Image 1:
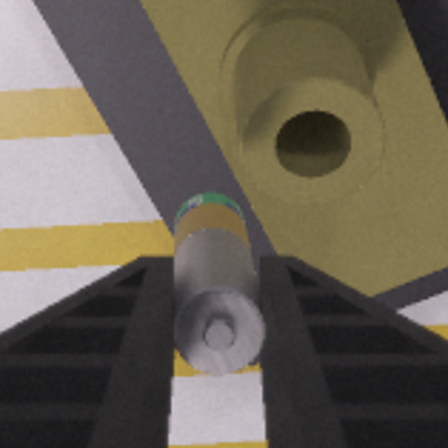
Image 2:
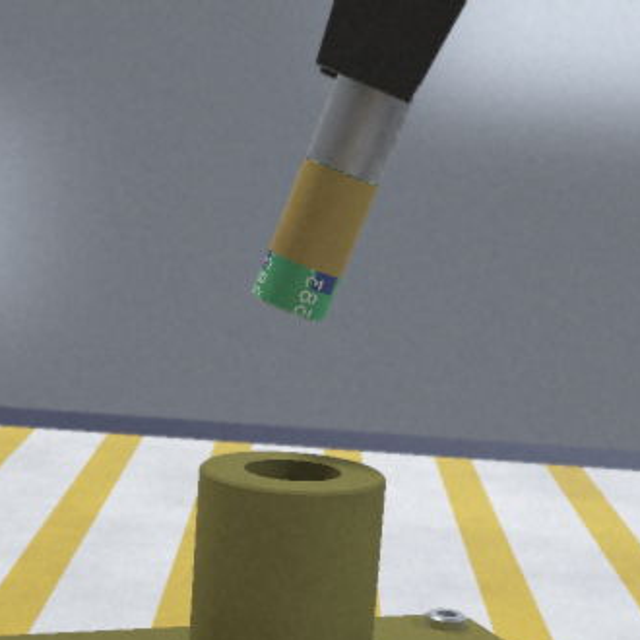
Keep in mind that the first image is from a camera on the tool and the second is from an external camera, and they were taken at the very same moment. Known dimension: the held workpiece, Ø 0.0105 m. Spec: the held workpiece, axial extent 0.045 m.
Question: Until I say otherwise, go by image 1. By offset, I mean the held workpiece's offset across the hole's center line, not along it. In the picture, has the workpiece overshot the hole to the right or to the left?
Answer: It has overshot to the left.
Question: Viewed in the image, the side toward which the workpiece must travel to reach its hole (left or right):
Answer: Right
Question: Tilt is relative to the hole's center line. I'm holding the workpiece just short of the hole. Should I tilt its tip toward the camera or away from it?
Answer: Toward the camera.
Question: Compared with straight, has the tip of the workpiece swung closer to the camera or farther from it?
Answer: farther
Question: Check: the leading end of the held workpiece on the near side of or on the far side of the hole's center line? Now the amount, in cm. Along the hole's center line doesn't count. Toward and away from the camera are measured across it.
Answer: Far side, 0.05 cm
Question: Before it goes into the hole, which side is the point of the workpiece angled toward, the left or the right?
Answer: It's angled toward the left.
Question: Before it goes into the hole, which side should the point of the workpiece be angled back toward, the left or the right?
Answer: It should be angled back toward the right.
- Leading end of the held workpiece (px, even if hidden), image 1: (209, 226)
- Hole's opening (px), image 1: (313, 144)
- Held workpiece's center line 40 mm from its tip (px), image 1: (218, 319)
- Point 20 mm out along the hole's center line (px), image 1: (328, 211)
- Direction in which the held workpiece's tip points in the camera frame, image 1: [-0.02, -0.22, 0.97]
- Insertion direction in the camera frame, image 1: [-0.04, -0.51, 0.86]
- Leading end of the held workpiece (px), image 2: (287, 308)
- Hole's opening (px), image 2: (292, 470)
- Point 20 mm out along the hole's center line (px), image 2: (303, 313)
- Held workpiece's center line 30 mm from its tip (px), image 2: (372, 96)
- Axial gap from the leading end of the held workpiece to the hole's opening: 1.86 cm
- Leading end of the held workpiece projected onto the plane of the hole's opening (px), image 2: (278, 442)
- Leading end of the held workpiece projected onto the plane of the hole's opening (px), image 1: (205, 163)
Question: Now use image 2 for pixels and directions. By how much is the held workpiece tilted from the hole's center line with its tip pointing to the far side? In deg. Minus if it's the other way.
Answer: 0
